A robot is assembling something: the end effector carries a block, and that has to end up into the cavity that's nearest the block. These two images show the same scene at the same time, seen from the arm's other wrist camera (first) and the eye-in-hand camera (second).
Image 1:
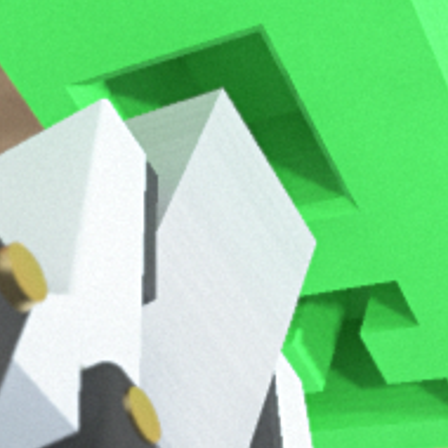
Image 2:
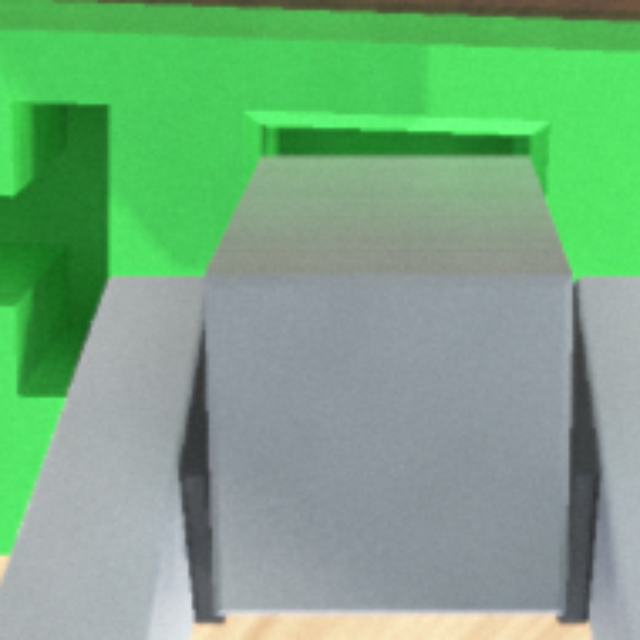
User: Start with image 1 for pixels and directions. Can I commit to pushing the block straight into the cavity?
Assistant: No. Roll the block 2° clockwise, as seen from its back end. Then slide it straight in.
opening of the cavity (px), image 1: (212, 149)
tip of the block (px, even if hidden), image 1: (189, 188)
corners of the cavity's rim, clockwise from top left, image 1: (81, 93), (255, 39), (343, 204), (176, 239)
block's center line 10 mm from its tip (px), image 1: (166, 240)
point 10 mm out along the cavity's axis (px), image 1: (190, 198)
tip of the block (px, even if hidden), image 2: (395, 284)
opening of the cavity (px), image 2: (391, 265)
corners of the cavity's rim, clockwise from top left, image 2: (259, 128), (532, 138), (518, 396), (255, 387)
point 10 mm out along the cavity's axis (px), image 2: (390, 291)
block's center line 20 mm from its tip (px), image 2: (393, 348)
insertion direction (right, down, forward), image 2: [0.00, -0.22, 0.98]
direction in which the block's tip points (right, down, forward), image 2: [0.00, -0.22, 0.98]
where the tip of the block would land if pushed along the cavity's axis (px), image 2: (396, 261)
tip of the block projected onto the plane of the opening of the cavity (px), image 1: (208, 146)
